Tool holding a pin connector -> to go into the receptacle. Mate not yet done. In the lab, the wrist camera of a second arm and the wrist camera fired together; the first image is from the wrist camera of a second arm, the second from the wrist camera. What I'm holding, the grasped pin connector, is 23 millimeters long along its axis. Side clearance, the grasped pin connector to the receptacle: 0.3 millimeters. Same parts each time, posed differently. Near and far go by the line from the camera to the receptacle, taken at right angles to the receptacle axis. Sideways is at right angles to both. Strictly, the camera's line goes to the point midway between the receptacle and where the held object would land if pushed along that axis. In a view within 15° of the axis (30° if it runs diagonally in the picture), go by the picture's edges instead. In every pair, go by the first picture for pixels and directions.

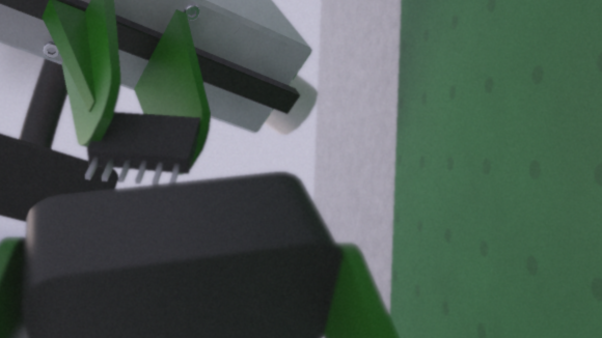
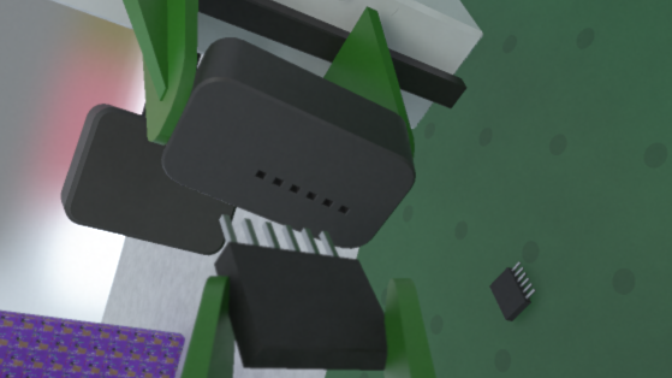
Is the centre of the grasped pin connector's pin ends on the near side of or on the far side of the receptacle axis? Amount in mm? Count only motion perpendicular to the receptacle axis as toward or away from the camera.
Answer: far side, 8 mm

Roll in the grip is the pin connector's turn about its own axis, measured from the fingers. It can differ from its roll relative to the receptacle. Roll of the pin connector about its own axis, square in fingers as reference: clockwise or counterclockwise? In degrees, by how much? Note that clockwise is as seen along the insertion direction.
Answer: clockwise, 31°

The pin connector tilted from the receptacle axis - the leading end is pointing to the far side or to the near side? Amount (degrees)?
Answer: near side, 5°

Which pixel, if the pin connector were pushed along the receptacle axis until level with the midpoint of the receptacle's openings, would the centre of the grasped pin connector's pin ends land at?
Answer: (144, 269)

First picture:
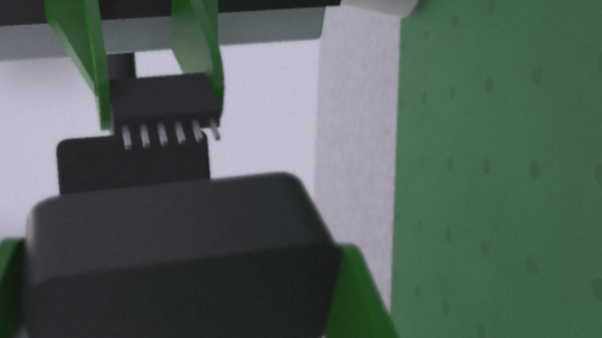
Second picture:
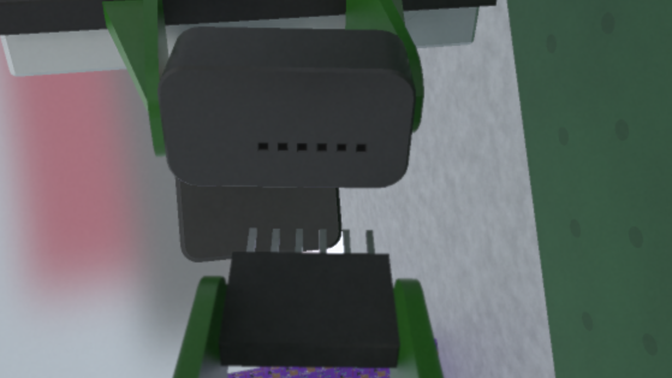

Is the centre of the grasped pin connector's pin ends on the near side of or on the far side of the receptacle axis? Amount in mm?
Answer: 0 mm

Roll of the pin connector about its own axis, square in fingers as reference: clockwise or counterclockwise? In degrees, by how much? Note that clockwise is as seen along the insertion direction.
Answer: 0°

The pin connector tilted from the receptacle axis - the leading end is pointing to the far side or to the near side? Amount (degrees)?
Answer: 0°

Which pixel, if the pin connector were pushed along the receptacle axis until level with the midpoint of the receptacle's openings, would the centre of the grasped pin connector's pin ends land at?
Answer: (197, 222)

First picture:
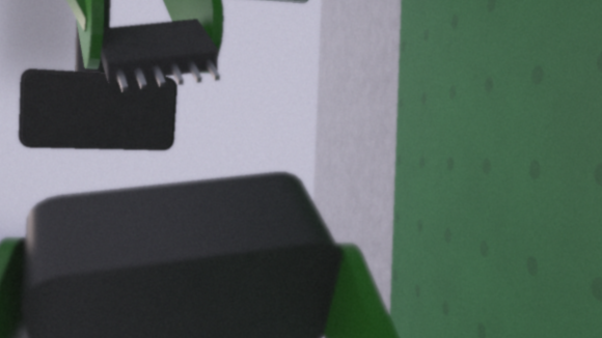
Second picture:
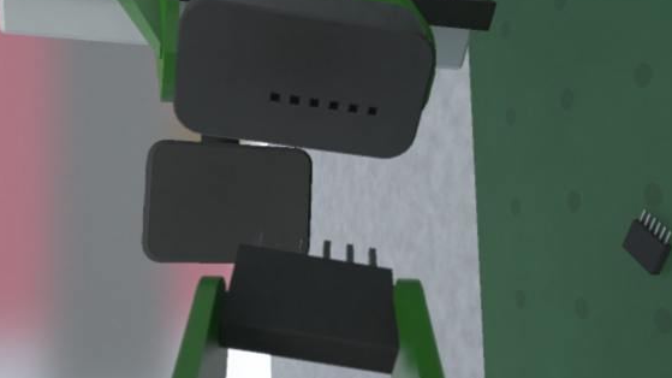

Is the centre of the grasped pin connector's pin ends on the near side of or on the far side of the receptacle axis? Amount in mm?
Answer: near side, 11 mm

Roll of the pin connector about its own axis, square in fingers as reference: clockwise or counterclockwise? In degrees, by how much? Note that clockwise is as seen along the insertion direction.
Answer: clockwise, 9°

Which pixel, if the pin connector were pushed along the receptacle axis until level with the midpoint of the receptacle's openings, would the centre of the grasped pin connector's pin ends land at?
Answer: (199, 164)

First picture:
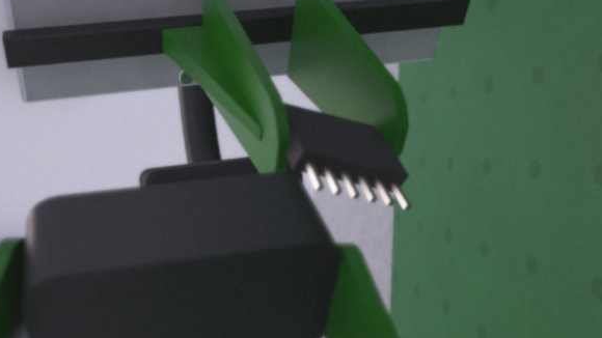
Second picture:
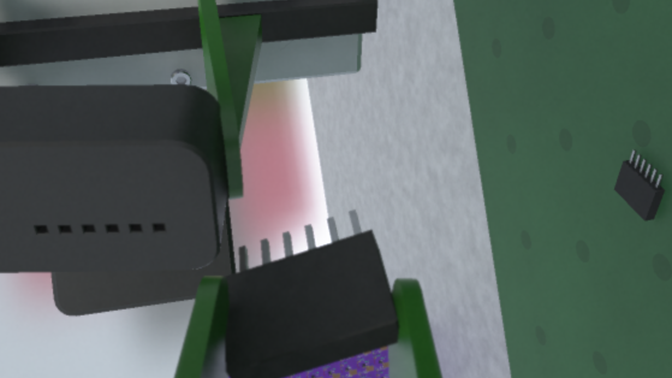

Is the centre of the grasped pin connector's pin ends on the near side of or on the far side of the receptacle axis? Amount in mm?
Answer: far side, 13 mm

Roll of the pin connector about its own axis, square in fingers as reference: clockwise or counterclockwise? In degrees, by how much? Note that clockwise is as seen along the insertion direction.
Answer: counterclockwise, 19°

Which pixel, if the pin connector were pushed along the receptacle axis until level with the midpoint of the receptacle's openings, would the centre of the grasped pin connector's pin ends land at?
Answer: (367, 201)

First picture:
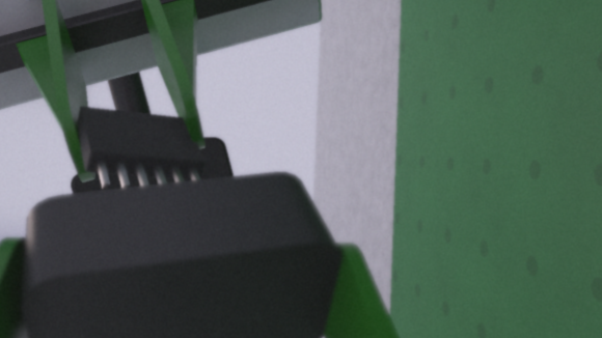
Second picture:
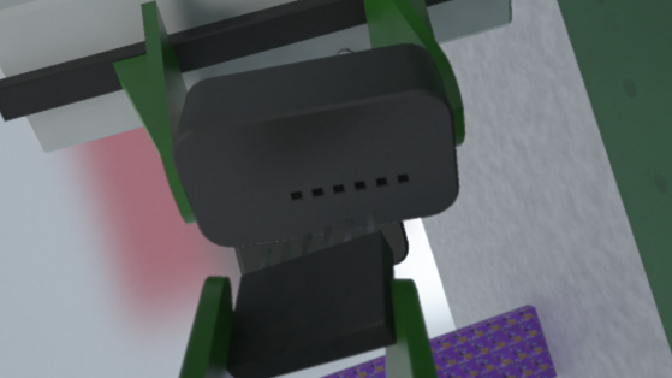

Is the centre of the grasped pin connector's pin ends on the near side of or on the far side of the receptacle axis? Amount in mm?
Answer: near side, 1 mm

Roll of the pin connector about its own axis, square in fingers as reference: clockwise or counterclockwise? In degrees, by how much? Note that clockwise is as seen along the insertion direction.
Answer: counterclockwise, 27°

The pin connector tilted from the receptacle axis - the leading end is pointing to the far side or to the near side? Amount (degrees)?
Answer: near side, 1°

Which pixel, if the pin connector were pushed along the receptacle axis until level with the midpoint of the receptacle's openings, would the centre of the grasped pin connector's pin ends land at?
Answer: (164, 226)
